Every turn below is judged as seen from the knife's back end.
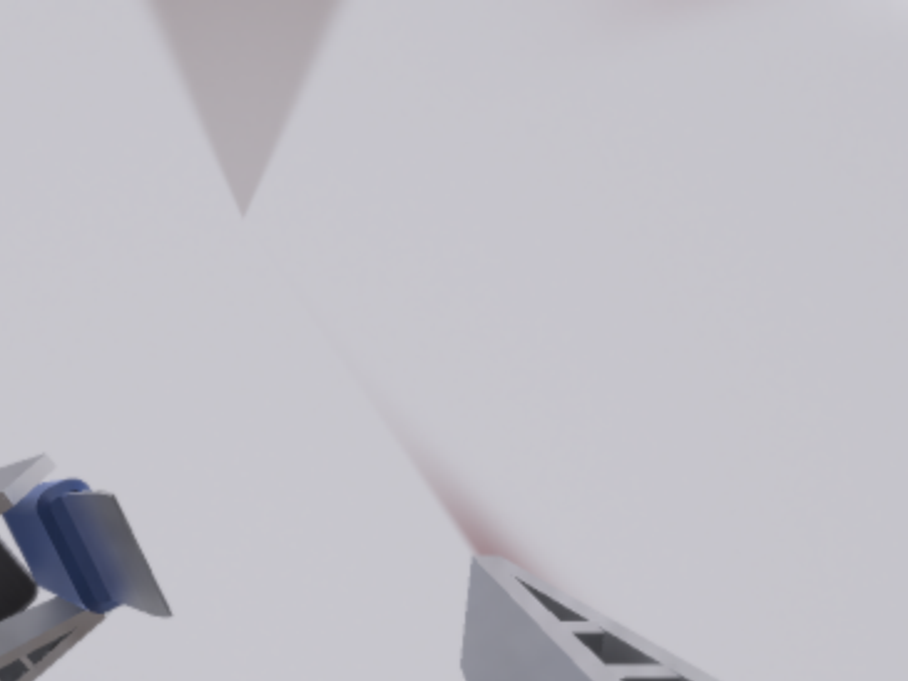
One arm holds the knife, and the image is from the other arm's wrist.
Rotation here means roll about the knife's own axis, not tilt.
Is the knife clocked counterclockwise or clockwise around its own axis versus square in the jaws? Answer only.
Counterclockwise
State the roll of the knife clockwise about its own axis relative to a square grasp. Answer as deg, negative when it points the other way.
-13
